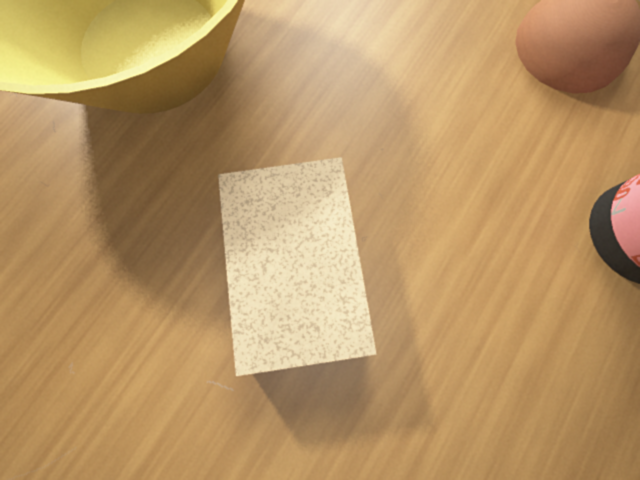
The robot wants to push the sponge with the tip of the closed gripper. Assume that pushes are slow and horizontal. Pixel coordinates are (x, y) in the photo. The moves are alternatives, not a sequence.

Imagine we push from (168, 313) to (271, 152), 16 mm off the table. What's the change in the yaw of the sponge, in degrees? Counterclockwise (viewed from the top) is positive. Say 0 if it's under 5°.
-27

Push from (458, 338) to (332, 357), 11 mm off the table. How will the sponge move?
It slides, and turns clockwise by about 20° (seen from above).

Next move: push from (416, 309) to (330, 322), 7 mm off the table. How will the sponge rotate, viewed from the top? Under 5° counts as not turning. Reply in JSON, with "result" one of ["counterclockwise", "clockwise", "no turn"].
{"result": "clockwise"}
